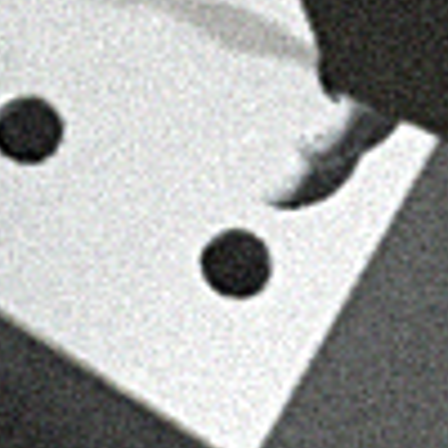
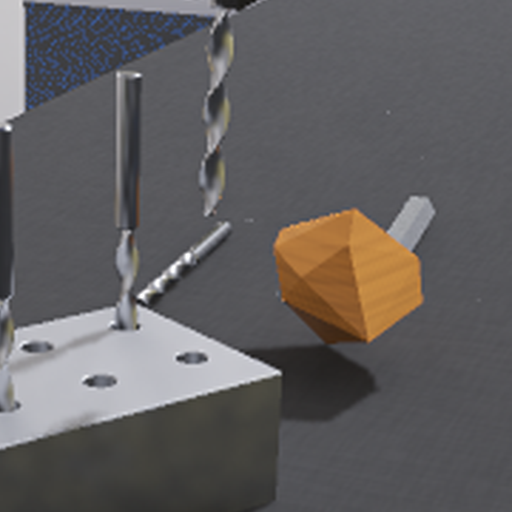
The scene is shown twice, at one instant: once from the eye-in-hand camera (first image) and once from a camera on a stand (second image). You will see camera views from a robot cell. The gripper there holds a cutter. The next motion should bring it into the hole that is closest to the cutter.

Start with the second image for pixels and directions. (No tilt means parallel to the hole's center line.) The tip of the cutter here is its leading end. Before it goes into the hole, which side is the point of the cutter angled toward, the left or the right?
It's angled toward the left.
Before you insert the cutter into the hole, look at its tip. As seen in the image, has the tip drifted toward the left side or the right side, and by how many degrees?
The left side, 1.6 degrees
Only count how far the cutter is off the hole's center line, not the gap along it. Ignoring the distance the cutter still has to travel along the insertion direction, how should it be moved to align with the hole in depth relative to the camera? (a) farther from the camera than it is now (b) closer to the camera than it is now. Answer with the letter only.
a
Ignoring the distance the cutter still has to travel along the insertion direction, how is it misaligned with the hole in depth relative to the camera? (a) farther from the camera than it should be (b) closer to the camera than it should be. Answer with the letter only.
b
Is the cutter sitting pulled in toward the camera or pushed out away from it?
Pulled in toward the camera, 4.9 mm.
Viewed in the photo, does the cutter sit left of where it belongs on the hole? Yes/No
No
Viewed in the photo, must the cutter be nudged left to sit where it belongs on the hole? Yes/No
Yes
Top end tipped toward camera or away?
toward
